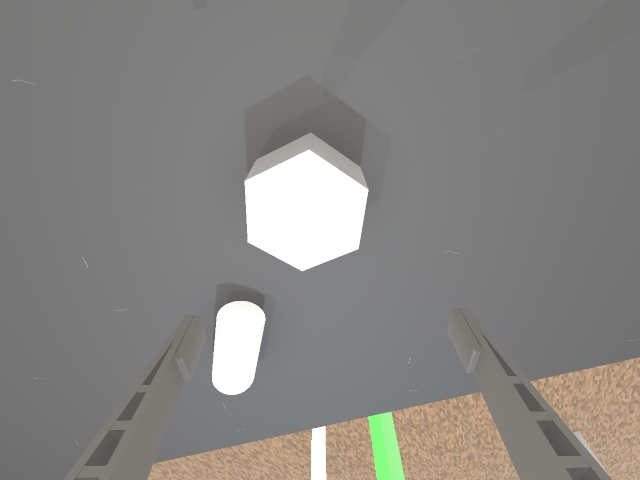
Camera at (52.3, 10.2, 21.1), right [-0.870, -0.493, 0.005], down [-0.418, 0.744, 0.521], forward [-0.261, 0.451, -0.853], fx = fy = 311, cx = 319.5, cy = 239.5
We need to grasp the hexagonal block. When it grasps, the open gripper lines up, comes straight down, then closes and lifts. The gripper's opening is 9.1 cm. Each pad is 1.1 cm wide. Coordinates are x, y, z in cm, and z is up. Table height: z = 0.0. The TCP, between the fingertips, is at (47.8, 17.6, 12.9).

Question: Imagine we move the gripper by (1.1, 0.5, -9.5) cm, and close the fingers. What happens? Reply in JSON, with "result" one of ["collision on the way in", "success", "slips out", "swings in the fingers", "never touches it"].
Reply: {"result": "success"}
